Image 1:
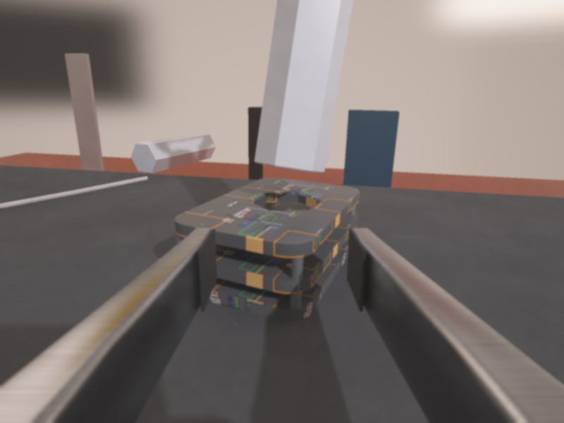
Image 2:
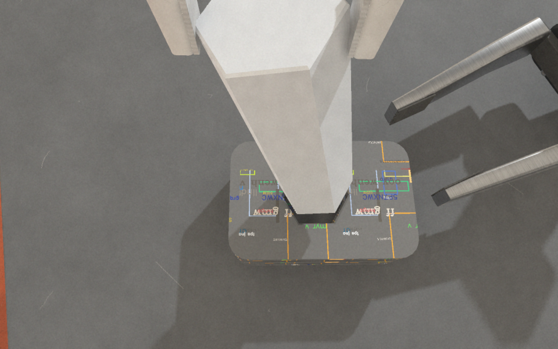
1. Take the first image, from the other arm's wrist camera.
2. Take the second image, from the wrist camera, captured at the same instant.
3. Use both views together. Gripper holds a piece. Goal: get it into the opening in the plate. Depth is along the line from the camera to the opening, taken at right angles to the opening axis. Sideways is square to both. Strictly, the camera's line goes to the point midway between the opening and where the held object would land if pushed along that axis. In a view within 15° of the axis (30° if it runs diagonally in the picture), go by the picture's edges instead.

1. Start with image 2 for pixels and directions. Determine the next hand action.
Tilt the piece's tail end 12 degrees right, pivoting on its tip. Move the piece 2.5 mm right. Then push it straight in.
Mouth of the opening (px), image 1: (285, 200)
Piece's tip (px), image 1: (289, 167)
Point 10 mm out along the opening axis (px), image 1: (285, 184)
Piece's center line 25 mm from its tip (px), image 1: (296, 124)
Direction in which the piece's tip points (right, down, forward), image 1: [-0.15, 0.98, 0.15]
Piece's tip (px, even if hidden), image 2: (315, 183)
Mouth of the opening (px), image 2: (315, 194)
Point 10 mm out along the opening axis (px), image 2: (317, 189)
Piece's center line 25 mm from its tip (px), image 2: (310, 166)
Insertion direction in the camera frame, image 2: [-0.02, 0.31, 0.95]
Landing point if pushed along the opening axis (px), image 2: (311, 192)
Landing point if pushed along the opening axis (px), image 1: (288, 200)
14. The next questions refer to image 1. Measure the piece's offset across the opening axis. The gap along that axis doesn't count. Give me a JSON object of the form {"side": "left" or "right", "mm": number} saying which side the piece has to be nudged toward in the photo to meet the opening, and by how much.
{"side": "left", "mm": 1.9}
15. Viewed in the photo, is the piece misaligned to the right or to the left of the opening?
Right
